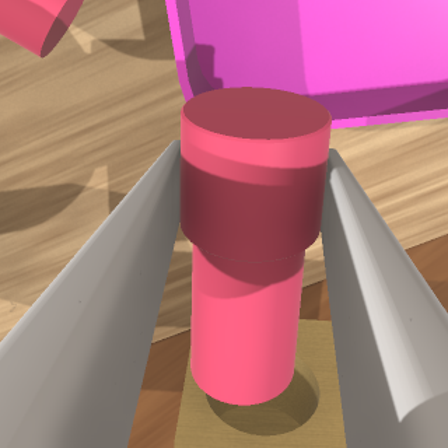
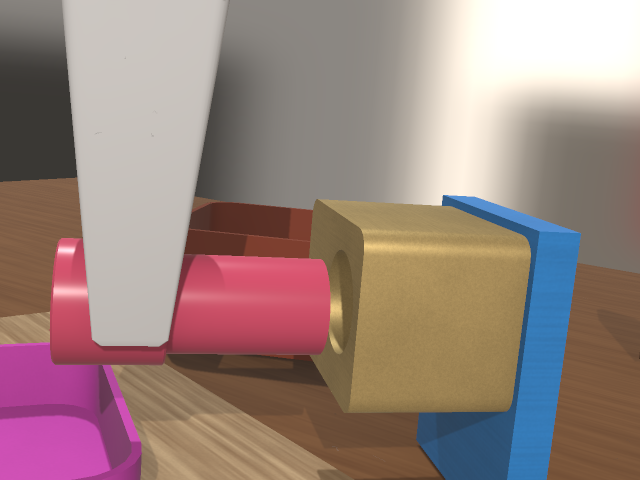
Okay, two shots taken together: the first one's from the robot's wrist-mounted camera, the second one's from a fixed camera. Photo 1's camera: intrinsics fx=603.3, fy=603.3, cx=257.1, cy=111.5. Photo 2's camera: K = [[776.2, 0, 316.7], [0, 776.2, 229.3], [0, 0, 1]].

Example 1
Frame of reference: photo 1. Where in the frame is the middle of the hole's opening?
(262,386)
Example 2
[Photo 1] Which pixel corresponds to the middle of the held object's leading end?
(242,363)
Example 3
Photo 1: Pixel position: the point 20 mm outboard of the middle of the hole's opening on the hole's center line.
(268,319)
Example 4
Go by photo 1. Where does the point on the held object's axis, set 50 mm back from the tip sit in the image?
(253,174)
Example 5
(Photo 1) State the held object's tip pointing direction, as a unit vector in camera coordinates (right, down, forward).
[-0.05, 0.93, 0.36]
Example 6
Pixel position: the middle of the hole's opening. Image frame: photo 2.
(339,301)
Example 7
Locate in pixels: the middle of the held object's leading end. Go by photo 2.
(318,306)
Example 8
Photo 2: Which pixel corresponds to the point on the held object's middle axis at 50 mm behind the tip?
(118,302)
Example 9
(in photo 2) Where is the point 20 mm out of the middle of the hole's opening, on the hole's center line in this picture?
(264,299)
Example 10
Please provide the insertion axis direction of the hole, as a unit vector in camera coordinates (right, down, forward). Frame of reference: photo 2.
[0.97, 0.04, 0.22]
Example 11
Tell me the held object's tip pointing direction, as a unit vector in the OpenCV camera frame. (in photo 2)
[0.97, 0.05, 0.23]
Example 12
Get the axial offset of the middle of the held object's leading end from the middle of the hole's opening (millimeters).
6.7 mm
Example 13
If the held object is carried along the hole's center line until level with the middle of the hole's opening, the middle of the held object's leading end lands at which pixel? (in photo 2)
(343,307)
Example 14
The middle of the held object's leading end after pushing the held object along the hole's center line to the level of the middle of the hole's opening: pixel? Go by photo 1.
(241,385)
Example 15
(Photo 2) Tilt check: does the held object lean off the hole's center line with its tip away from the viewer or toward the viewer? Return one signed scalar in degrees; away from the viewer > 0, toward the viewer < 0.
1
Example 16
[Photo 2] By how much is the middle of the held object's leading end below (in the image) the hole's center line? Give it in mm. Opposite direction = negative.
1.5
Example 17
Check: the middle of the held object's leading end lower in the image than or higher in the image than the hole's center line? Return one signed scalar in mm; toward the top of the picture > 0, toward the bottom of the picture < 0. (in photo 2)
-1.5
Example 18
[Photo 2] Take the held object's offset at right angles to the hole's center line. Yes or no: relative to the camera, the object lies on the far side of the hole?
No
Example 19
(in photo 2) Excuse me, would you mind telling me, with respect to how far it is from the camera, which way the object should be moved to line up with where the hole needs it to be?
Farther from the camera
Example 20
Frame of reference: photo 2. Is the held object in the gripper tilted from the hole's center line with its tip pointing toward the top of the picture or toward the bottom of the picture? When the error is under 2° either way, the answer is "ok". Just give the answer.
ok
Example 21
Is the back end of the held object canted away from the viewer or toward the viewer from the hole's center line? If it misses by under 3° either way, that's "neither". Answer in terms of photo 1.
neither
